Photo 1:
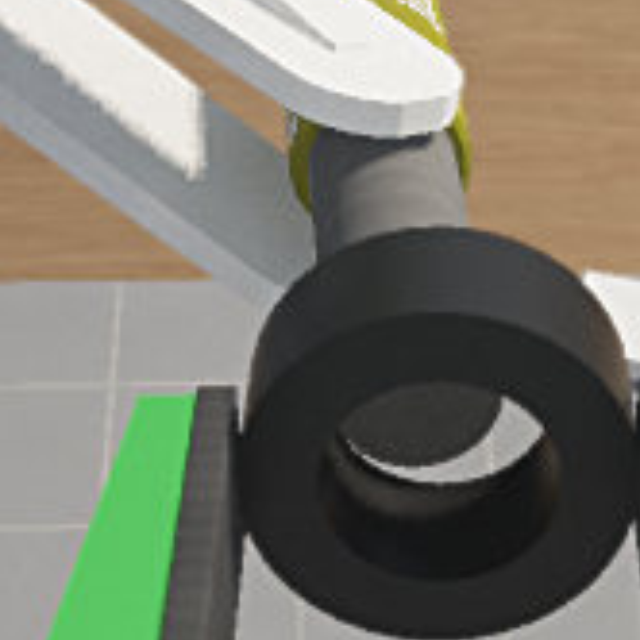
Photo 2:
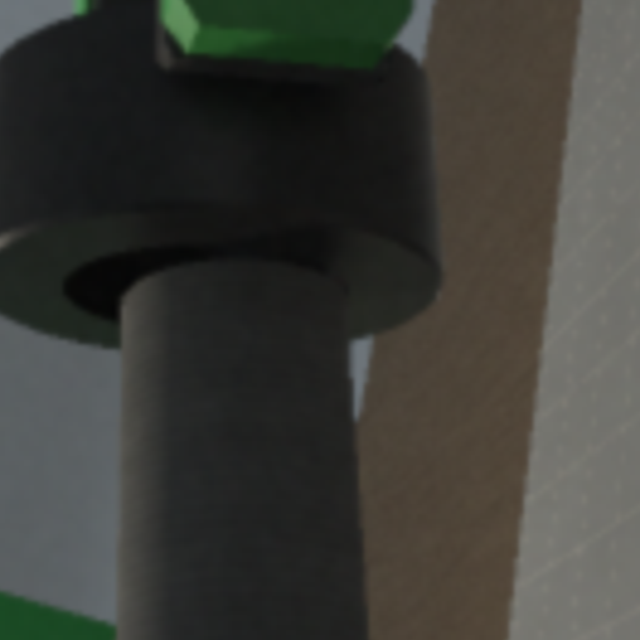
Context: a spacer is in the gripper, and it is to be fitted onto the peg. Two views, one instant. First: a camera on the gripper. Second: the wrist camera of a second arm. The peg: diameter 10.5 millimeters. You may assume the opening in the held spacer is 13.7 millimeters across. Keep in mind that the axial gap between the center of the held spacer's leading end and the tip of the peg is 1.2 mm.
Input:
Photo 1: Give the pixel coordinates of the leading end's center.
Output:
[441, 389]
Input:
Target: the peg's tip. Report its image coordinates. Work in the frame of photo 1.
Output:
[417, 396]
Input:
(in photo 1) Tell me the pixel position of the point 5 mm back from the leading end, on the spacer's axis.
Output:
[440, 436]
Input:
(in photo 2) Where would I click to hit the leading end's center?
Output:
[205, 292]
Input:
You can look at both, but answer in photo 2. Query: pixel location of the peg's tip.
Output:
[234, 306]
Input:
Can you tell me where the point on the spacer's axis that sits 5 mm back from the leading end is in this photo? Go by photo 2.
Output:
[206, 193]
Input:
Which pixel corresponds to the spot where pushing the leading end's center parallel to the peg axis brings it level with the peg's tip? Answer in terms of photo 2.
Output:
[205, 316]
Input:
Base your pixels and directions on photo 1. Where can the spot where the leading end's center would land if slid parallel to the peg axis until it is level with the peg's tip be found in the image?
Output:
[439, 378]
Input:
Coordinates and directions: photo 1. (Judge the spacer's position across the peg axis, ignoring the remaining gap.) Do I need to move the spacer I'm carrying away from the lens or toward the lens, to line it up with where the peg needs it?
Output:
I need to move it away from the lens.
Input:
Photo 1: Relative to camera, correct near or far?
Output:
Far
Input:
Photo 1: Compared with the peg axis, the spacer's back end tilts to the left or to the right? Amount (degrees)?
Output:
left, 5.7 degrees
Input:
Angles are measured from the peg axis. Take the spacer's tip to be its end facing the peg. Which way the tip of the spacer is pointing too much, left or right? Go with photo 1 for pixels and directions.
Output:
It points too much to the right.
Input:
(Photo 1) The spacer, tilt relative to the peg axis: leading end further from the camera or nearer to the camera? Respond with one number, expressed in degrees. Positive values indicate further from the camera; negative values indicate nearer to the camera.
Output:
0.7
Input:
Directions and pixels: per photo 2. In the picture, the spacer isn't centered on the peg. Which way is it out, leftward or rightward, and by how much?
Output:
Leftward, 1.4 mm
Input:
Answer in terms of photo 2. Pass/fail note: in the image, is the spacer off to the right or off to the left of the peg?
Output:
Off to the left
